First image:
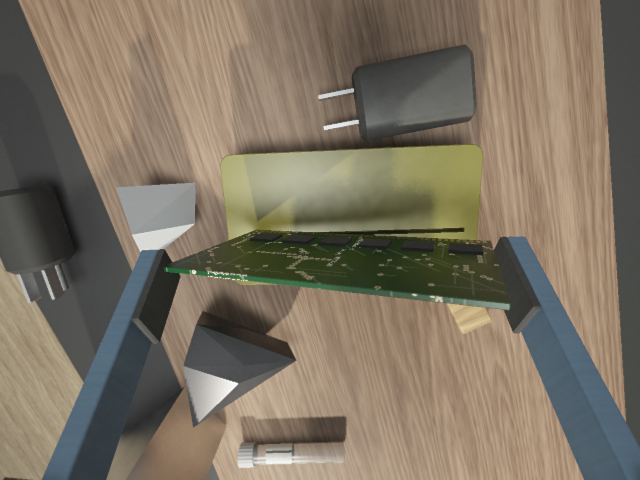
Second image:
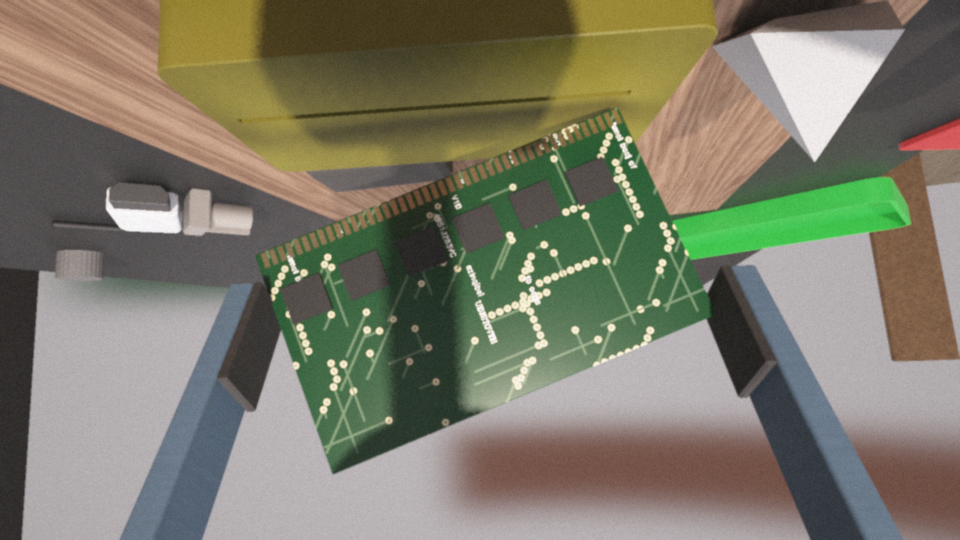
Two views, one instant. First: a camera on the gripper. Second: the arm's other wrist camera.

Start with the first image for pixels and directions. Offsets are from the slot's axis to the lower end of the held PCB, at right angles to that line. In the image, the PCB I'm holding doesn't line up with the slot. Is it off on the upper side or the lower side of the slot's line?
upper
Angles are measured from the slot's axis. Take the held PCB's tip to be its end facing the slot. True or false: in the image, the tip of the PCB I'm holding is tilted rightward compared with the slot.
True
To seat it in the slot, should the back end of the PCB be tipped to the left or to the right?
right
